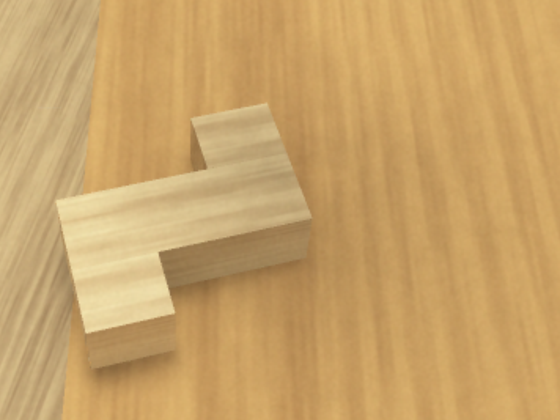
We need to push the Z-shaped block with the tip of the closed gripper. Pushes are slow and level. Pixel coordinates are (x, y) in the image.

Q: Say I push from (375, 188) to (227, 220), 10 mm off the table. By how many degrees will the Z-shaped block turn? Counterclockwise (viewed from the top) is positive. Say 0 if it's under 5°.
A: 0
